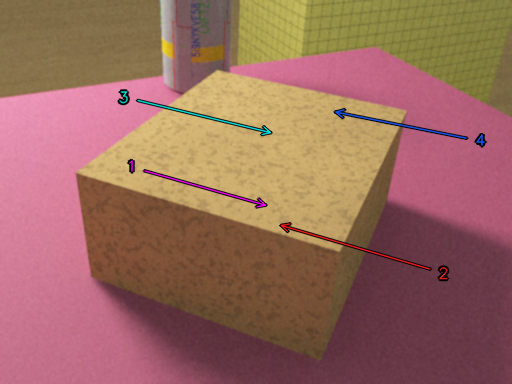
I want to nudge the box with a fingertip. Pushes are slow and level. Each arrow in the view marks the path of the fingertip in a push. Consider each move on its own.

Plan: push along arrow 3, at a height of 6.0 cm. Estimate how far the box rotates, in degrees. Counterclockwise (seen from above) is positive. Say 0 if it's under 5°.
-22

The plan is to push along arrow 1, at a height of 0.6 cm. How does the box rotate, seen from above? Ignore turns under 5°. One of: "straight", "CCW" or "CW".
CW
